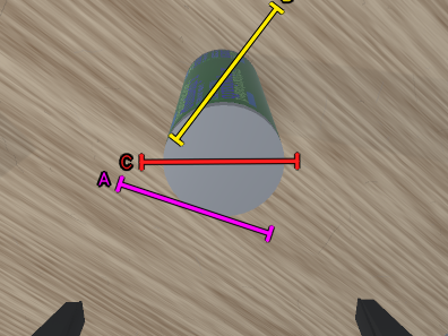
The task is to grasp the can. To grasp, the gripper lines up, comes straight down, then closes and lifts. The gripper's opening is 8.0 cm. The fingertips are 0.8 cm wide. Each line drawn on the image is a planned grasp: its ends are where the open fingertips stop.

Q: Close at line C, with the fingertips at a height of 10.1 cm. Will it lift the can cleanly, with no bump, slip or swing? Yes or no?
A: Yes
